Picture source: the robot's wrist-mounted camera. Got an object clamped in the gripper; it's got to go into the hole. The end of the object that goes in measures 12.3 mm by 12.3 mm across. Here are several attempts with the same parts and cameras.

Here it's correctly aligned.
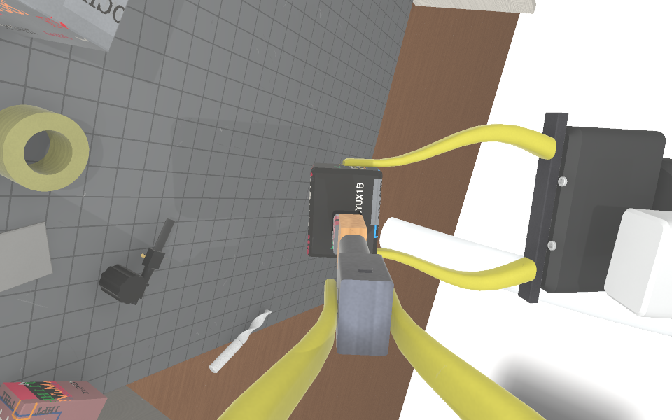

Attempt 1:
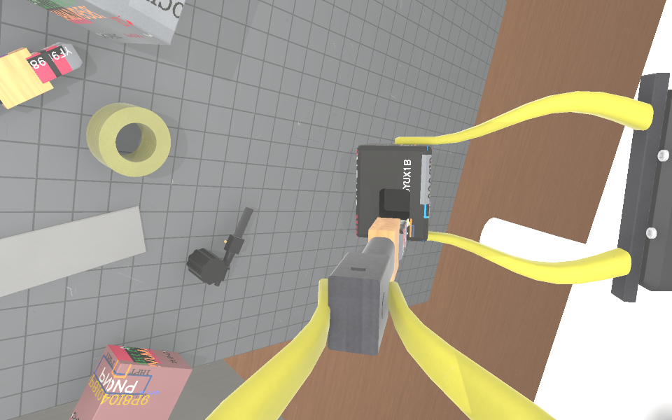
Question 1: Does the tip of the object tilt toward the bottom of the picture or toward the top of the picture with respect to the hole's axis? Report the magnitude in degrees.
Down, 1°

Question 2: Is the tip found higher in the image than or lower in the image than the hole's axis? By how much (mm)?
Lower, 12.2 mm

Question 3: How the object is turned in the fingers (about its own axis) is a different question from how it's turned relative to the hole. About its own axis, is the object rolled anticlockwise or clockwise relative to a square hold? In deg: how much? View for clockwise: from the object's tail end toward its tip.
Anticlockwise, 3°

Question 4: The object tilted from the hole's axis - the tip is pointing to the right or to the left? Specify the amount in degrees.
0°

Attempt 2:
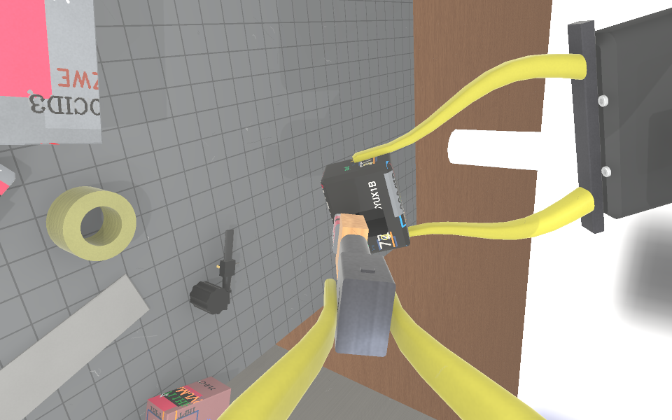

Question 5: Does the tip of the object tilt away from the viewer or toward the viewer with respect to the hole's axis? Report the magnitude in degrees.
Away, 12°

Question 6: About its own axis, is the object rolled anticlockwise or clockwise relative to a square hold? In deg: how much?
Clockwise, 3°

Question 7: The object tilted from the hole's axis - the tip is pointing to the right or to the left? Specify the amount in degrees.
Left, 5°

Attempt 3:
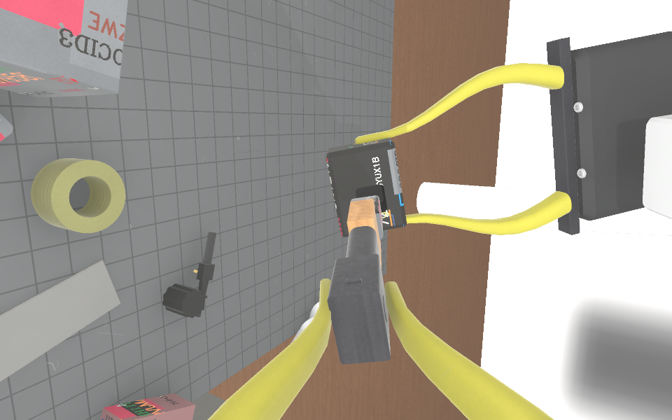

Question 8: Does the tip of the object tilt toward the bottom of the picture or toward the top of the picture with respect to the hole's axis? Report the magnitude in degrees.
Up, 5°

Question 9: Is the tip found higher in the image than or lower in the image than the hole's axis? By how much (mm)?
Lower, 0.6 mm

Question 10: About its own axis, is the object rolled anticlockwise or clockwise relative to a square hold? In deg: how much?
Anticlockwise, 14°

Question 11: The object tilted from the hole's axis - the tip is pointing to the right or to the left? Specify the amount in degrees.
Right, 4°

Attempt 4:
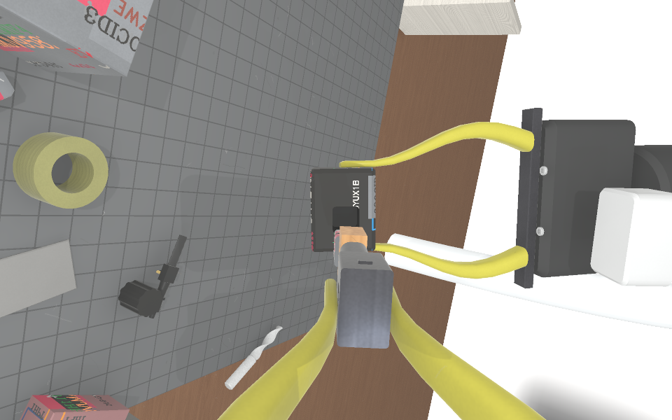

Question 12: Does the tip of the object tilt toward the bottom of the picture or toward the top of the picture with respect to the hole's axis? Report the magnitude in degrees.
Down, 2°

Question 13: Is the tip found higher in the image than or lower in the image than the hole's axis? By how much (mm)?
Lower, 6.9 mm

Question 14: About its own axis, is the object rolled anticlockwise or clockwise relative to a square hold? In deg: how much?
0°

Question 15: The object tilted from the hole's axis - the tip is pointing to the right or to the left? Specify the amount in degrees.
0°
